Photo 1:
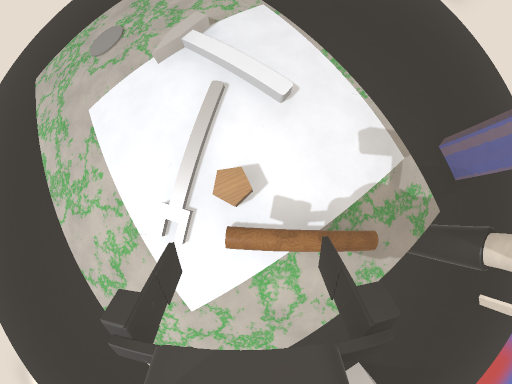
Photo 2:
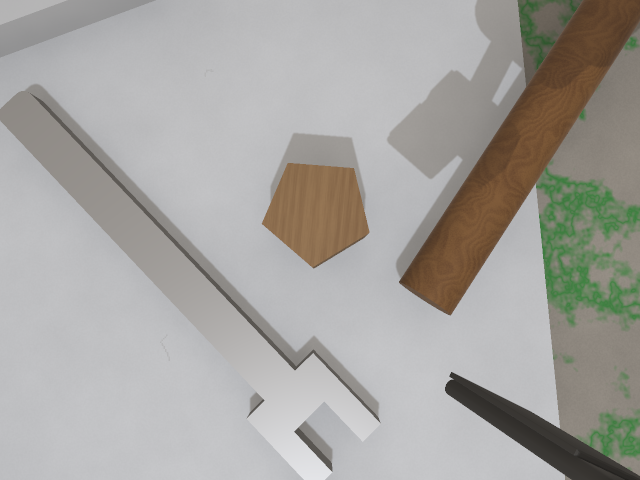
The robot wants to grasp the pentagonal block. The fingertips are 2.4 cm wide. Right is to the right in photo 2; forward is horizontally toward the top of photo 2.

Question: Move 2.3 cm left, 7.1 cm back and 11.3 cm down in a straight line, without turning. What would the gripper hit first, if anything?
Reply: The rod
